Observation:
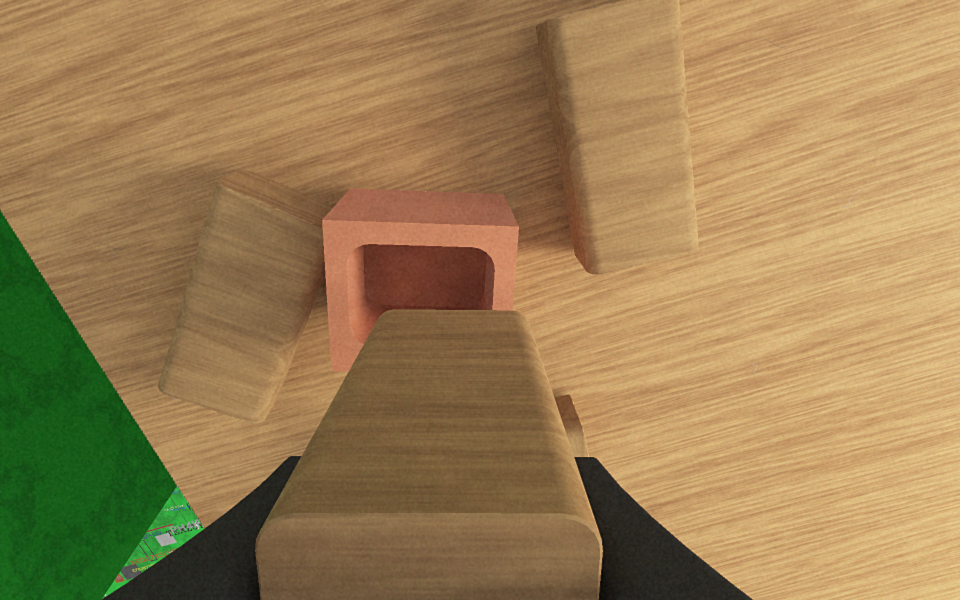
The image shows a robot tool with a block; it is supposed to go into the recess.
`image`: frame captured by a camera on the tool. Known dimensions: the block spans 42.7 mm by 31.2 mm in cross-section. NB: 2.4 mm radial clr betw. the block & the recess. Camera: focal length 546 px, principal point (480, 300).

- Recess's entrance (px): (421, 298)
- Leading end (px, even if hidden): (453, 362)
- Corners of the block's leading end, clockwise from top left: (376, 310), (529, 311), (525, 411), (380, 411)
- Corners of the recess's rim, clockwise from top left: (345, 243), (496, 247), (490, 348), (350, 345)
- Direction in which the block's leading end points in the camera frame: [-0.01, -0.26, 0.96]
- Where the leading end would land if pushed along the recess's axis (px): (452, 318)
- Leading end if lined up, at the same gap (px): (415, 339)
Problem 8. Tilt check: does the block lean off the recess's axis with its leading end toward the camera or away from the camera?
Away
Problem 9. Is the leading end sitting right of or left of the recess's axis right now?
Right
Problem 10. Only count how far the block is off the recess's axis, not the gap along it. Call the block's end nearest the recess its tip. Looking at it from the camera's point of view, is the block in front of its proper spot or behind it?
behind
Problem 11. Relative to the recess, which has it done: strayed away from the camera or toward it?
away
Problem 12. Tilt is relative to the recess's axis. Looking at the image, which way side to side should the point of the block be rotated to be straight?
Left
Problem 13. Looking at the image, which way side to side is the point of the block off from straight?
Right
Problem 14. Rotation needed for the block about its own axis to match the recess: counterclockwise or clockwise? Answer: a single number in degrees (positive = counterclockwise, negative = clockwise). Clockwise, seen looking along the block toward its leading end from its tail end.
-2
